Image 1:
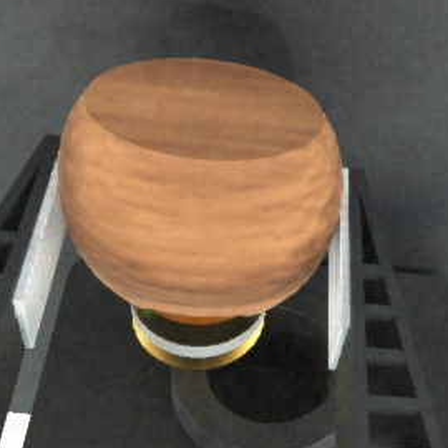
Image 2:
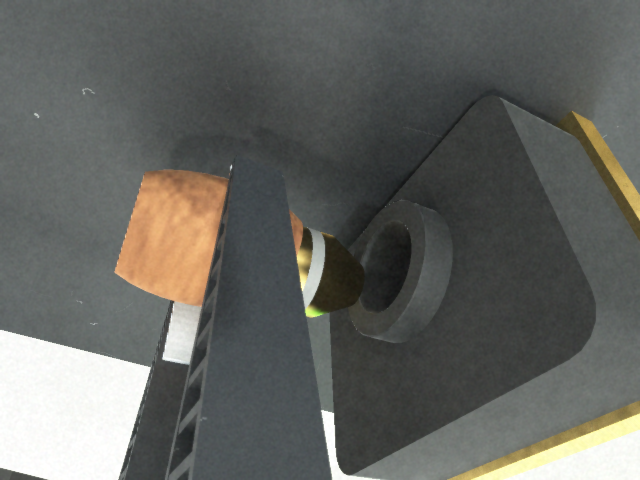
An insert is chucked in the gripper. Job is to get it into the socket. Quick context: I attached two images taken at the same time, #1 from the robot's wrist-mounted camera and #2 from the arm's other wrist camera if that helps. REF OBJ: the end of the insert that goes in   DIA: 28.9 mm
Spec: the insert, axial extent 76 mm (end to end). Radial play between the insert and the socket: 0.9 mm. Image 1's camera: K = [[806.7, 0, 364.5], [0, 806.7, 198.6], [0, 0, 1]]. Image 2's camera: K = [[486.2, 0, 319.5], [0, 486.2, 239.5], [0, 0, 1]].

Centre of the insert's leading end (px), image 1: [198, 341]
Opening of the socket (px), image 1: [271, 361]
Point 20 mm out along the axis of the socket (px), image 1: [280, 315]
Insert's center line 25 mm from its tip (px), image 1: [200, 281]
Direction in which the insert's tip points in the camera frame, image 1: [-0.17, 0.64, 0.75]
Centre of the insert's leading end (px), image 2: [353, 284]
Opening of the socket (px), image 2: [381, 266]
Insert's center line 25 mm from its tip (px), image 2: [288, 267]
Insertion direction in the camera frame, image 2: [0.89, 0.29, 0.36]
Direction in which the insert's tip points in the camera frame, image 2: [0.89, 0.27, 0.37]
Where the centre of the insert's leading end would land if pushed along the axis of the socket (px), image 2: [353, 285]
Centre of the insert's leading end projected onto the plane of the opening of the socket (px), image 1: [198, 341]

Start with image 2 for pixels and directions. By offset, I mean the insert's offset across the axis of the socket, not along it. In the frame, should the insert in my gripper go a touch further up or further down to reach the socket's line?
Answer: up

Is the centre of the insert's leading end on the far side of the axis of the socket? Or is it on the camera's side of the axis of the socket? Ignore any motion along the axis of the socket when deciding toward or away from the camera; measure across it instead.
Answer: Far side

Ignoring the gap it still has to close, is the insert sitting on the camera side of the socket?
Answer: No

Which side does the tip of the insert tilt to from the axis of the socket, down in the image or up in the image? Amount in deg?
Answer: 1° up

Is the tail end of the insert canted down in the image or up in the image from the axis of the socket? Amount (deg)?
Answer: 1° down
